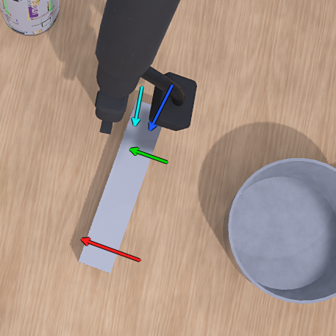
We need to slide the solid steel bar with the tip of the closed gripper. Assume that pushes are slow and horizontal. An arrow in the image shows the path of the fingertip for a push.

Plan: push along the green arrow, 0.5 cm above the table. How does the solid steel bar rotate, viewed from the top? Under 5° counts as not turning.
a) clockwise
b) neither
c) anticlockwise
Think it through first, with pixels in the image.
The push goes from [166, 162] to [131, 149].
In the image, it goes mostly left.
The center of mass is at [122, 186].
The push's line passes above the center of mass.
Pushing left, above the center of mass, turns it counterclockwise.
Answer: c
